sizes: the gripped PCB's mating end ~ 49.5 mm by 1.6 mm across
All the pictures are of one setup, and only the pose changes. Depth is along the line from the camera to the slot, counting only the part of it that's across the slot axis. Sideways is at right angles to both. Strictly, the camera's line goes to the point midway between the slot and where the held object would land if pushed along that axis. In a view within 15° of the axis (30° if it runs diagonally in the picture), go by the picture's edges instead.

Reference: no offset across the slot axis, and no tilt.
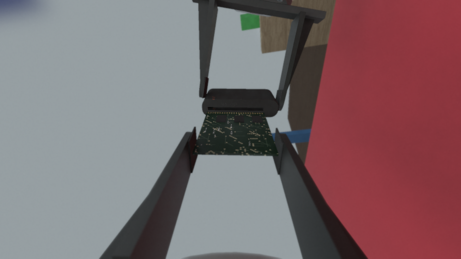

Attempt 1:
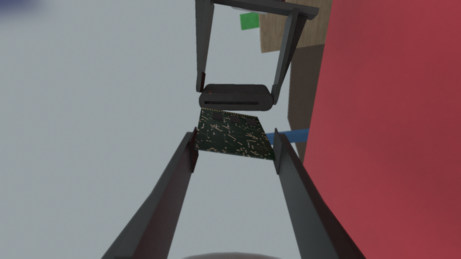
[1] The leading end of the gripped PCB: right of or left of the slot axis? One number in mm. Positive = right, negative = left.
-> -1
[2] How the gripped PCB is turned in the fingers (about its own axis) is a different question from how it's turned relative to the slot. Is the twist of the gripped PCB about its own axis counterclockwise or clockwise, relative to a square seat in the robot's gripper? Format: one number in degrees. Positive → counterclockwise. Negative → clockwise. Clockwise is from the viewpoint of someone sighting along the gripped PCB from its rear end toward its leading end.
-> -11
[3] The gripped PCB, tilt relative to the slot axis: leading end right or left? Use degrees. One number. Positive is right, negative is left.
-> -5
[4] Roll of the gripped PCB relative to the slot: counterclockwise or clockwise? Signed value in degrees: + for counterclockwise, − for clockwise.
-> -11
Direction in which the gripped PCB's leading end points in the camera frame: [-0.06, -0.43, 0.90]

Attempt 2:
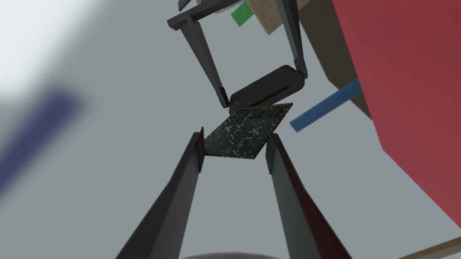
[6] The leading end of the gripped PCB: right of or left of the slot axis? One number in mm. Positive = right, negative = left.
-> 0
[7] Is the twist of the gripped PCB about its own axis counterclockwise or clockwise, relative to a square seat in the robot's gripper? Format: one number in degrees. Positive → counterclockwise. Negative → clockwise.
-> 23
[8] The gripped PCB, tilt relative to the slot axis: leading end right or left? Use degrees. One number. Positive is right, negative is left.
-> 31
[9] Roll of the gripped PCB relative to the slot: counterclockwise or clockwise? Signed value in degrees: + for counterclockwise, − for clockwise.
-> -11
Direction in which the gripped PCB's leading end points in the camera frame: [0.51, -0.52, 0.68]

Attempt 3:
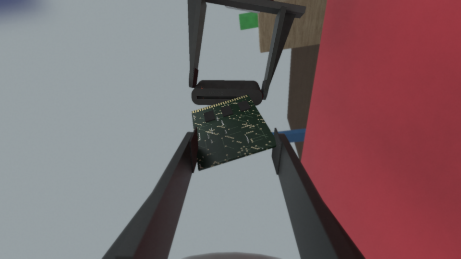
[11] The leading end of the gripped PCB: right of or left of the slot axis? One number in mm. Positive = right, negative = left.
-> -1
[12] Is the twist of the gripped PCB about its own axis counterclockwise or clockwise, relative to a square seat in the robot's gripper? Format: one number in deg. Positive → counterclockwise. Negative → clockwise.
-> 13
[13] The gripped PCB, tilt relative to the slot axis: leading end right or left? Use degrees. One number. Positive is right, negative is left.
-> -15
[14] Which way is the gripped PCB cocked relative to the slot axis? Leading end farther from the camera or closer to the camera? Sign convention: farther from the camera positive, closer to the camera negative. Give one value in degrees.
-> -8
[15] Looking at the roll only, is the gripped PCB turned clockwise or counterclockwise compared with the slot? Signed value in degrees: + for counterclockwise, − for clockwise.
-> 14
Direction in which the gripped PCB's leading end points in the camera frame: [-0.21, -0.58, 0.79]

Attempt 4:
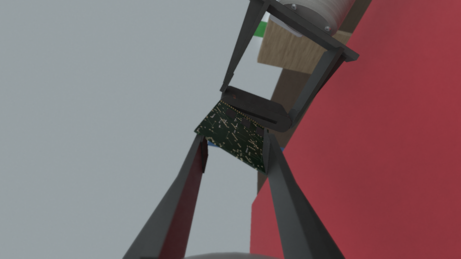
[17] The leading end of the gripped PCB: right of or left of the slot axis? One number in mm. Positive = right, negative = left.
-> -7
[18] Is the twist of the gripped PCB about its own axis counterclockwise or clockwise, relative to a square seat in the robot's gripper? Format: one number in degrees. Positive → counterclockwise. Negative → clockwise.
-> -30
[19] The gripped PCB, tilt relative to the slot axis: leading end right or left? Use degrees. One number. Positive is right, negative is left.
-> 8
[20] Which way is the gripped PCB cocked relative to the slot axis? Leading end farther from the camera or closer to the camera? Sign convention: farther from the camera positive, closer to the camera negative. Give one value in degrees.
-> 4
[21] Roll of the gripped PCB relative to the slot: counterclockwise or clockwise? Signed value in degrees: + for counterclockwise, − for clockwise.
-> -10
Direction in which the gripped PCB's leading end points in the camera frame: [0.18, -0.39, 0.90]

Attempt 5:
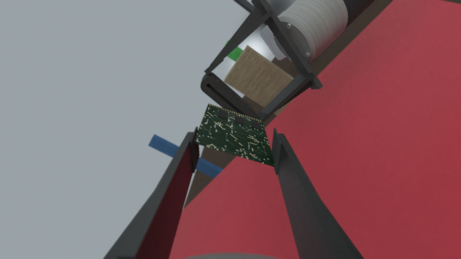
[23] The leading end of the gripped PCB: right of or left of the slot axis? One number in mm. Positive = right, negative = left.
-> 4
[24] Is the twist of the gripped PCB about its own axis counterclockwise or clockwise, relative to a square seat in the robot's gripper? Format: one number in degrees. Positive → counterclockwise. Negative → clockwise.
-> -18
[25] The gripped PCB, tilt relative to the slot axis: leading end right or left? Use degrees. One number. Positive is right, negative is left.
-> 7
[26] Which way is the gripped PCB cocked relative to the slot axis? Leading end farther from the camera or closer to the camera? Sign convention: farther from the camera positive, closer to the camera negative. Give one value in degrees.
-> -2
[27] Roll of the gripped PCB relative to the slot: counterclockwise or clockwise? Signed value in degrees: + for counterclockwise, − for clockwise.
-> 23
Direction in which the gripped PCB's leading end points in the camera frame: [0.02, -0.43, 0.90]

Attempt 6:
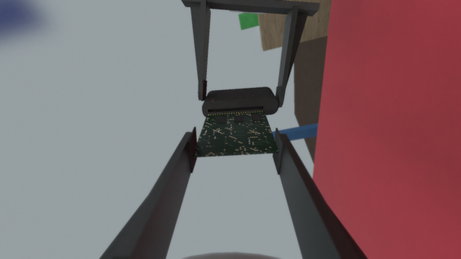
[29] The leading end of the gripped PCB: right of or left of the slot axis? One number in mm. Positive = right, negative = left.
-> 0
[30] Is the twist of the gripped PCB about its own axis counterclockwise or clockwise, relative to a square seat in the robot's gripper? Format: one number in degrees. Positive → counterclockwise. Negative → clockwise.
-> 5
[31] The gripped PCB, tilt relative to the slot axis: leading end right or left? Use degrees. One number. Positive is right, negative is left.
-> 0
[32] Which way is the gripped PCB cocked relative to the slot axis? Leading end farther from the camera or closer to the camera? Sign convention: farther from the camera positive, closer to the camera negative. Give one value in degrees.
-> 0
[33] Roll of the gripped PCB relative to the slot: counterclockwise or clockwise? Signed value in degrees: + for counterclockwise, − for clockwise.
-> 0
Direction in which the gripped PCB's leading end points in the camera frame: [0.02, -0.43, 0.90]

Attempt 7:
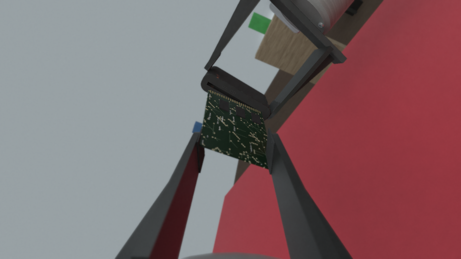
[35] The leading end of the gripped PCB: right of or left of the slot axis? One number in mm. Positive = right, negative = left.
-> 3
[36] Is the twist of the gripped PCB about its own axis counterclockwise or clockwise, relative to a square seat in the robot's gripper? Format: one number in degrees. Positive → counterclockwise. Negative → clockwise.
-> -26
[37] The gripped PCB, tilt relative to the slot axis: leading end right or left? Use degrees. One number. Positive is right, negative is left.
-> -3
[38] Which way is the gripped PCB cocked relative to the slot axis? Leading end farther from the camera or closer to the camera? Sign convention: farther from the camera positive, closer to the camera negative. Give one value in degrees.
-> -10
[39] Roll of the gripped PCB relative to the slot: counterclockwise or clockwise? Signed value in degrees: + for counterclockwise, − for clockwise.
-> 4
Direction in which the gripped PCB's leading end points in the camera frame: [-0.01, -0.61, 0.79]
